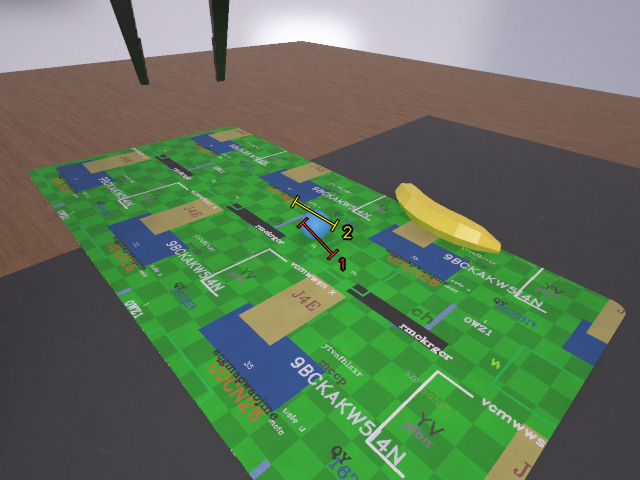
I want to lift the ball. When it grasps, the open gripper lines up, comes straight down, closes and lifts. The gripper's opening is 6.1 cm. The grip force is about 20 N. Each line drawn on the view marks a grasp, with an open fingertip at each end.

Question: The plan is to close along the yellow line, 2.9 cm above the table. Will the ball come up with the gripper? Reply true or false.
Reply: false

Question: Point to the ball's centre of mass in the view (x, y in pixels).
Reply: (315, 225)
